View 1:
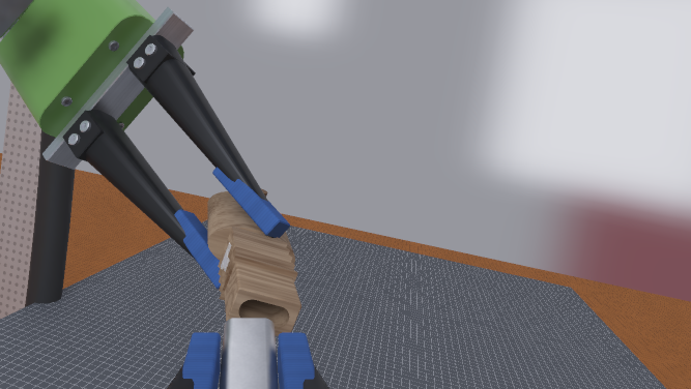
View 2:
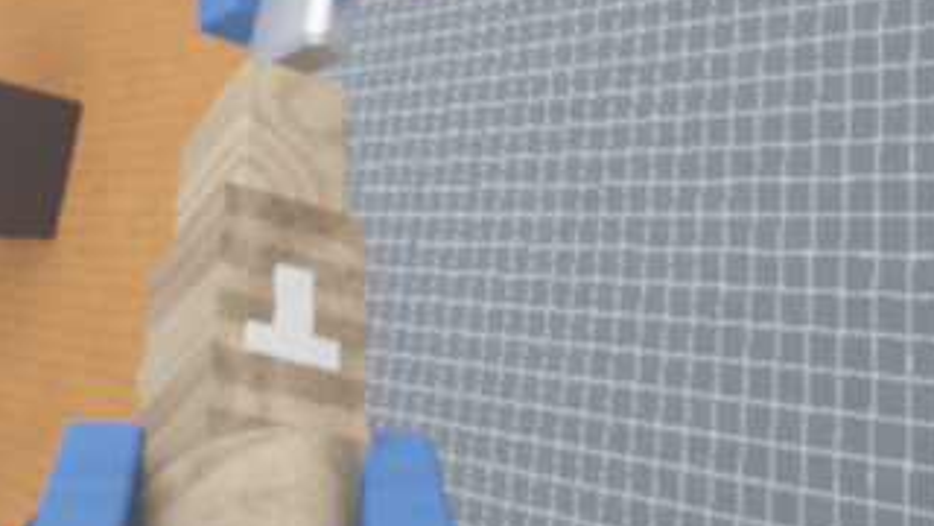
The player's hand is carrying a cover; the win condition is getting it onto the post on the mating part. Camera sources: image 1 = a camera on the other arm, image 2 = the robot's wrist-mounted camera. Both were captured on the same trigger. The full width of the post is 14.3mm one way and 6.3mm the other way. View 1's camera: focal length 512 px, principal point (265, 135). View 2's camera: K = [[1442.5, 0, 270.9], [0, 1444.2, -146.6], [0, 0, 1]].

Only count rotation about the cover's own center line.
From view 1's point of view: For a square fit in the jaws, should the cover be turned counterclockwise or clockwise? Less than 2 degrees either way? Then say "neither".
clockwise
